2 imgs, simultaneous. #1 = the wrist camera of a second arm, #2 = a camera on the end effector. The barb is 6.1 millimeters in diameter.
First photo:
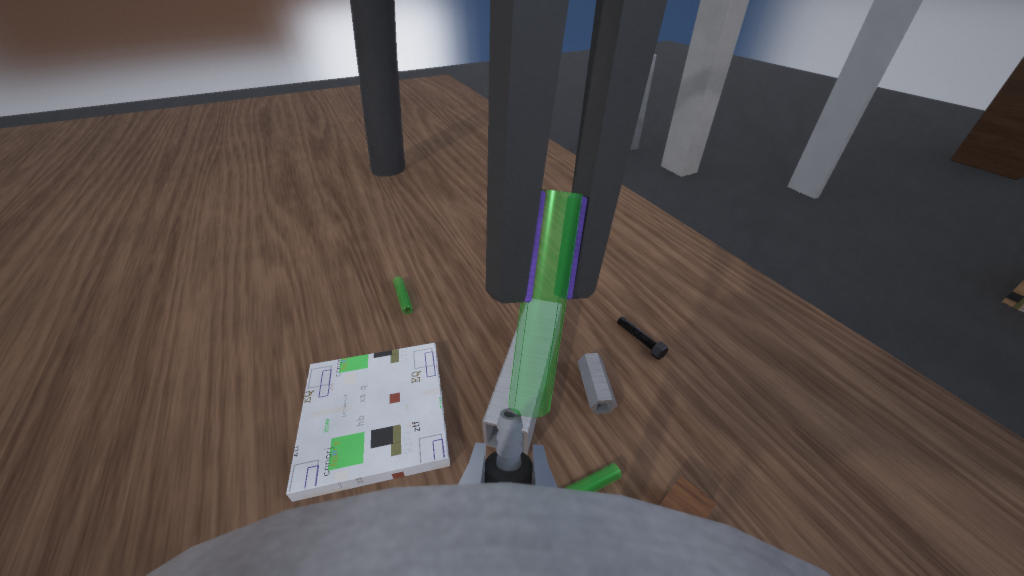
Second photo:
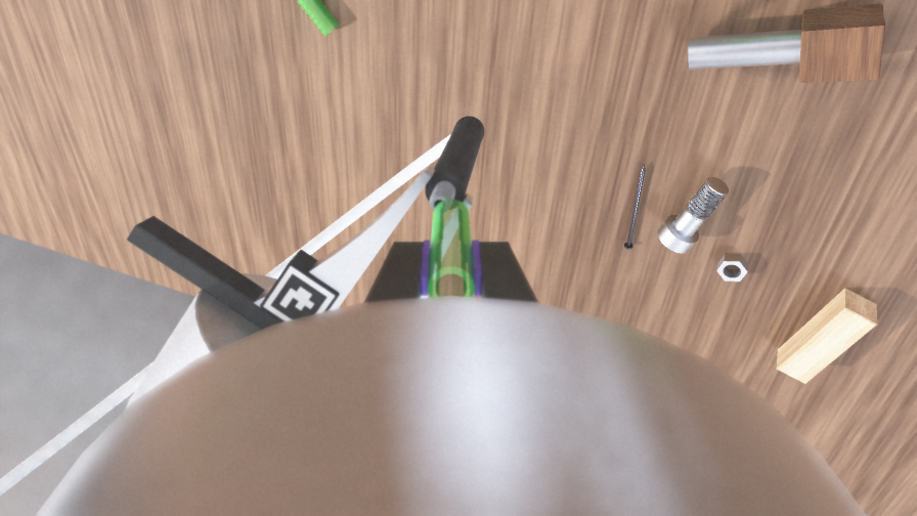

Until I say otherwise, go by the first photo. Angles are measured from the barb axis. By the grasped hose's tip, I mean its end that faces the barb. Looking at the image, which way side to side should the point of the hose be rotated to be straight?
Right
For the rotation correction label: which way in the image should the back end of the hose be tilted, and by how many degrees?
Left, 5°
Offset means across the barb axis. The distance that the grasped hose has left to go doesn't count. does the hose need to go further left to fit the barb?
yes
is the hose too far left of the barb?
no
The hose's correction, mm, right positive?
-4 mm
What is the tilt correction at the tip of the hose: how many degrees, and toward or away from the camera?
3° away from the camera
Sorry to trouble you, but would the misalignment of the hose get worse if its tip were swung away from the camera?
No
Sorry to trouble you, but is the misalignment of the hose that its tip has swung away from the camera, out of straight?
No
